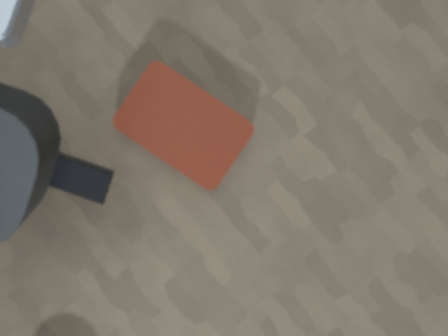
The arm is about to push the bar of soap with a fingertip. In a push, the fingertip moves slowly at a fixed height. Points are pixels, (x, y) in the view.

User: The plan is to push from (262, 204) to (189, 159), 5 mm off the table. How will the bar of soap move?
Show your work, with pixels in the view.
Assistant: In the view, it goes mostly left.
The center of mass is at (183, 126).
The push's line passes below the center of mass.
Pushing left, below the center of mass, turns it clockwise.
Answer: It slides, and turns clockwise by about 20° (seen from above).
